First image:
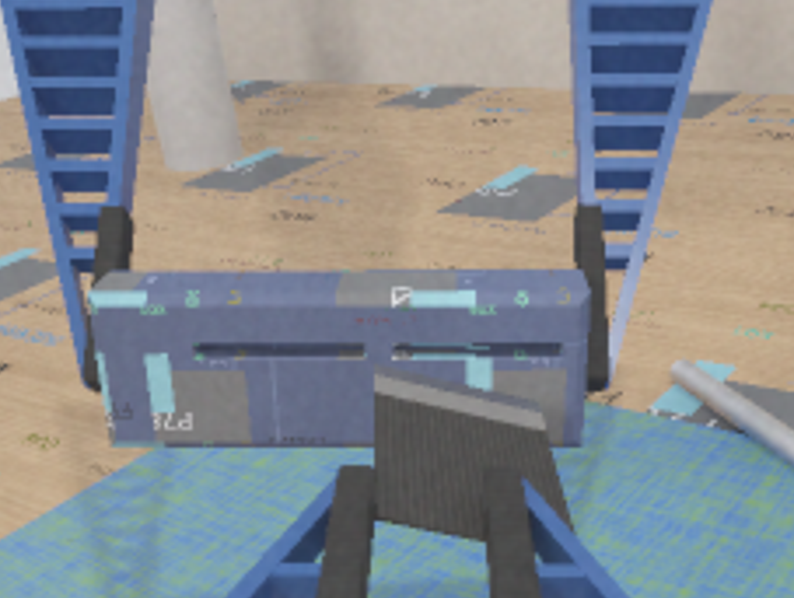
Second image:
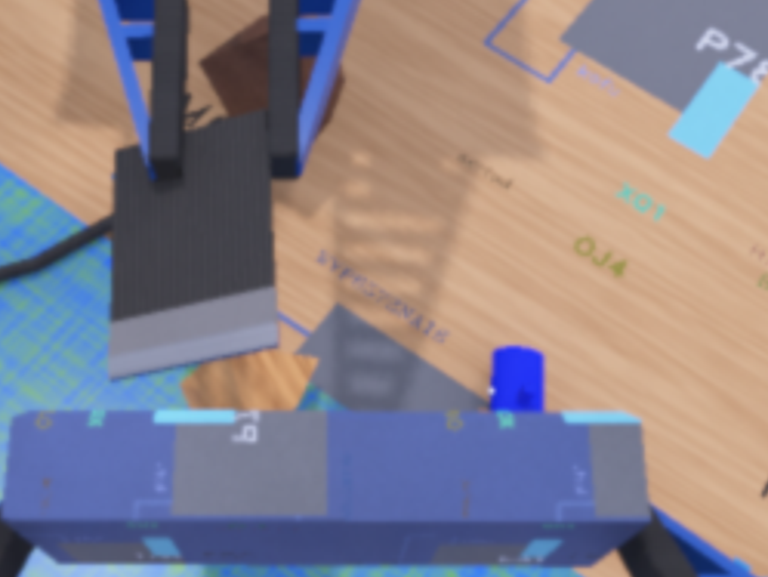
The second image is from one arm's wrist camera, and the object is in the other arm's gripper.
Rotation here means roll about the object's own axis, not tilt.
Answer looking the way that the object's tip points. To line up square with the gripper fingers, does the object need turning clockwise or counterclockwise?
counterclockwise
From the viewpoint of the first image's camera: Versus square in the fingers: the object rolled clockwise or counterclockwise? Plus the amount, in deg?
clockwise, 15.1°
